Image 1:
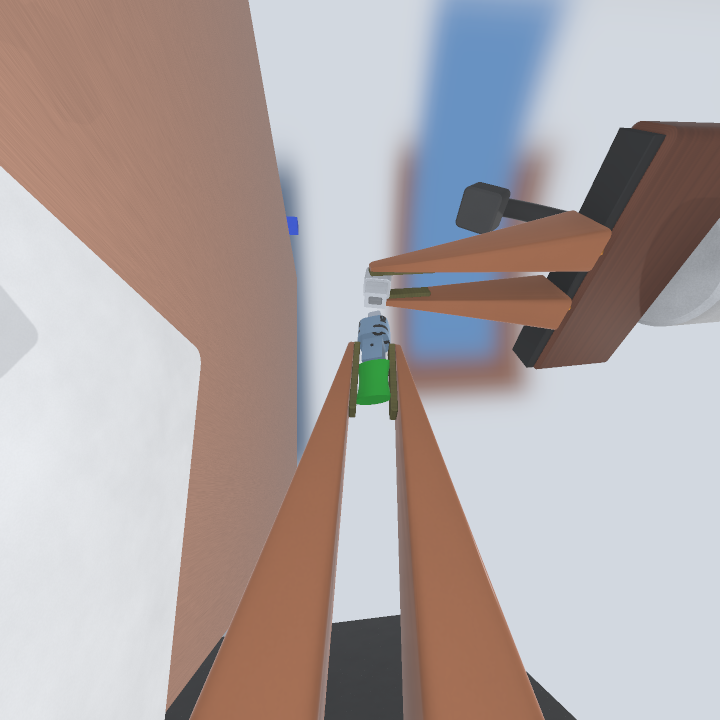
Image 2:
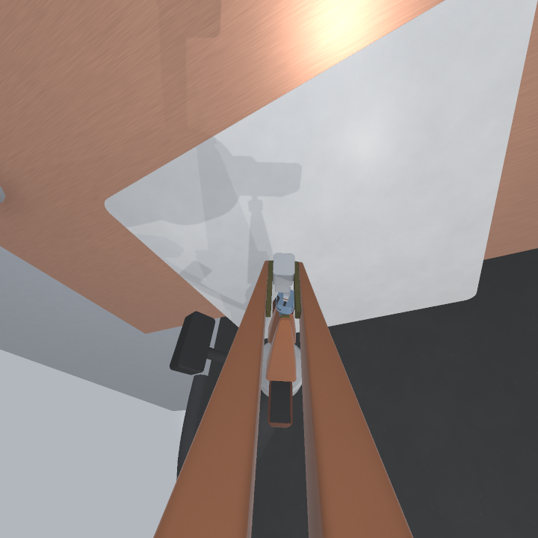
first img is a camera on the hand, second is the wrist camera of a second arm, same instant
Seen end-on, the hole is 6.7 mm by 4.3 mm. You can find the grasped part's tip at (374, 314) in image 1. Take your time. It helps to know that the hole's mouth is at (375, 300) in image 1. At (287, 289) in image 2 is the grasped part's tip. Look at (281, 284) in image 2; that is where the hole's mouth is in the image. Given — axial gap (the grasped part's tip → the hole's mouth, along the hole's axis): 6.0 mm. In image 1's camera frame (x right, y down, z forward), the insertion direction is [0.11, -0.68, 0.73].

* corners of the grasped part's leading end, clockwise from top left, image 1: (367, 312), (379, 309), (381, 315), (369, 318)
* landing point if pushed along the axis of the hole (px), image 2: (287, 285)

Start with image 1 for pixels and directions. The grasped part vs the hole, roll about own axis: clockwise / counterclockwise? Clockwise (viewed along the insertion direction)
counterclockwise
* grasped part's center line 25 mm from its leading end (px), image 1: (374, 349)

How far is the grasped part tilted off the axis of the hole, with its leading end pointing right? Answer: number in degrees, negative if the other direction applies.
-4

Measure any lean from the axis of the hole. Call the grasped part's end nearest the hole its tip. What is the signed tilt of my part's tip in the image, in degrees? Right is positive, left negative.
-4°
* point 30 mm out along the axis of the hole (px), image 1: (369, 339)
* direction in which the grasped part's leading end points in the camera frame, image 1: [0.05, -0.70, 0.72]
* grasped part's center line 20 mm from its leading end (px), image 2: (285, 304)

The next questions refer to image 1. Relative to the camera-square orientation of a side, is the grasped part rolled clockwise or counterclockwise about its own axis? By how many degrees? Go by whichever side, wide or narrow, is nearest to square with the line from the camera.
15 degrees counterclockwise

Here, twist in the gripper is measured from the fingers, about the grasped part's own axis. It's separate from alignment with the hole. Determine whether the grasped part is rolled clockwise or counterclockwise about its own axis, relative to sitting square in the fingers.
counterclockwise
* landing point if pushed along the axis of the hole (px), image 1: (375, 307)
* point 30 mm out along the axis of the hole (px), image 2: (279, 303)
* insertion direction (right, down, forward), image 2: [0.00, -0.51, -0.86]

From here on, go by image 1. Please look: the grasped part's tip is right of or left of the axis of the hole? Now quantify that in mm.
0.7 mm right

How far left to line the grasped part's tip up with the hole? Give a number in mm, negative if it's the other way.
0.7

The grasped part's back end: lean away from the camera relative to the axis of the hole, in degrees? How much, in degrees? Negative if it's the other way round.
1

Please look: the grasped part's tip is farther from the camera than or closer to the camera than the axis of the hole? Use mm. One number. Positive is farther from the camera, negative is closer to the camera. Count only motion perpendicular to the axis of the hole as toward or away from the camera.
3.6
